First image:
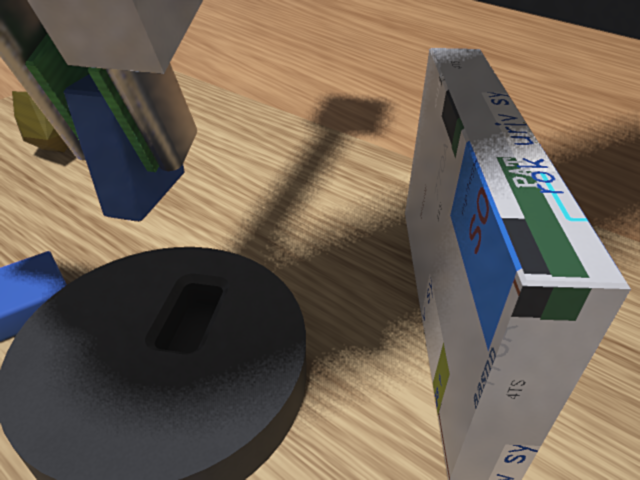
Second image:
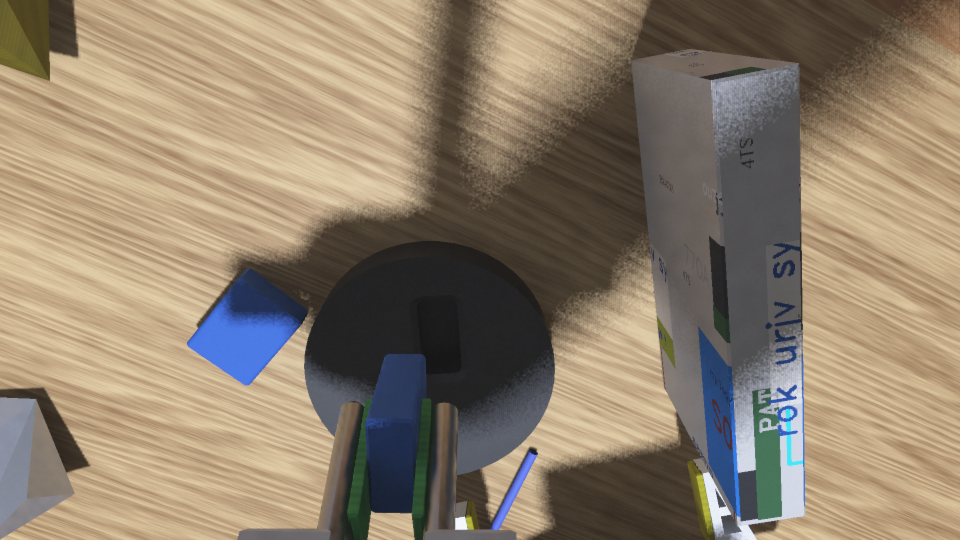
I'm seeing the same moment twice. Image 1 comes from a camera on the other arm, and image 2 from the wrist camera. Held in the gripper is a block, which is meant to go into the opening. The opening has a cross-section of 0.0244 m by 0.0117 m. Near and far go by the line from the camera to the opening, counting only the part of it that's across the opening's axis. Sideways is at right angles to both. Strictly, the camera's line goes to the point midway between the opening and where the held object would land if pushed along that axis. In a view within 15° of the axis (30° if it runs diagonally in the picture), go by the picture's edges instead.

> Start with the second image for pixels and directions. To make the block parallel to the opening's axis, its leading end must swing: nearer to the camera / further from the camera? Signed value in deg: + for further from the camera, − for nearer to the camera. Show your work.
If it were straight, the block would be seen about 32° from end-on
It's seen about 31° from end-on
Its tail end leans 32 - 31 = 1° nearer to the camera, so its leading end points further from the camera
Final answer: -1
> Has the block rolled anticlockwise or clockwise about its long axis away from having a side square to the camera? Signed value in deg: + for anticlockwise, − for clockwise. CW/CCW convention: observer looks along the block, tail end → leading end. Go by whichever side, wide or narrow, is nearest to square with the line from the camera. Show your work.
Across its leading end, its midline runs from (388, 394) to (424, 395)
Square to the camera, that would run from (388, 391) to (424, 398)
So it's rolled about 12° anticlockwise
Final answer: +12
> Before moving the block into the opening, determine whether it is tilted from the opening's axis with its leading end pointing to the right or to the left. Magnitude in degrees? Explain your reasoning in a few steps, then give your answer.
Leading end at (406, 394)
20 mm back along its center line: (396, 443)
If it were straight, that would be at (398, 445)
The difference has a component of 1.5 px to the left
At about 4.75 px/mm, that's 1.5 / 4.75 = 0.3 mm
Its tail end leans asin(0.3 / 20) = 1° that way, so its leading end points to the right
Final answer: 1 degree right
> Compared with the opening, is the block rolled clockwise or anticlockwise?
clockwise
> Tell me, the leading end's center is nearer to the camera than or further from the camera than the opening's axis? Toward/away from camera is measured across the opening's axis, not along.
nearer
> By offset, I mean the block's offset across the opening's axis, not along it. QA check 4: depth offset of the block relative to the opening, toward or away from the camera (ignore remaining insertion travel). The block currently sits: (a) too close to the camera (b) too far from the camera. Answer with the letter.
a
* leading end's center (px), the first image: (147, 193)
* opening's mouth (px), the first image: (189, 310)
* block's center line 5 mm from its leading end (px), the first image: (142, 175)
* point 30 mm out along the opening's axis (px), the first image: (169, 222)
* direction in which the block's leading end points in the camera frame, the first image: [0.00, 0.79, 0.62]
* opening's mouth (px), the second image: (439, 340)
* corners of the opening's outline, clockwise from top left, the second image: (415, 303), (456, 300), (462, 375), (422, 378)
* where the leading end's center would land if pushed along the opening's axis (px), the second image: (417, 330)
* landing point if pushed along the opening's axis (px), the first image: (173, 298)
